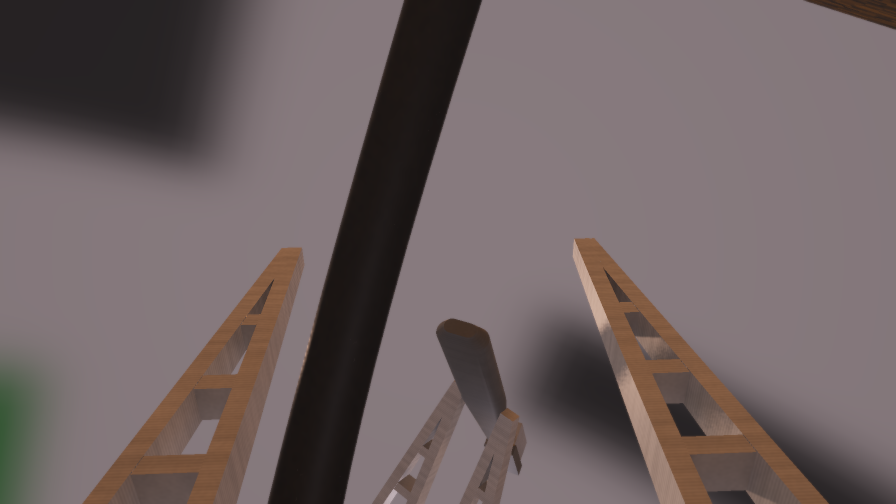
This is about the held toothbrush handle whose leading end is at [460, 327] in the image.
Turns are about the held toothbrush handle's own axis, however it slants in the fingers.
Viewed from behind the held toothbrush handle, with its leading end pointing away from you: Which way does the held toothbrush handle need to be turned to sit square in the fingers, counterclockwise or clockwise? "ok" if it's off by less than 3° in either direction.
counterclockwise
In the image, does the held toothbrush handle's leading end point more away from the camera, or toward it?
toward
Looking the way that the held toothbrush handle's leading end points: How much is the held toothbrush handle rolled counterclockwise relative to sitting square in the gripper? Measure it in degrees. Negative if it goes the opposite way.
-16
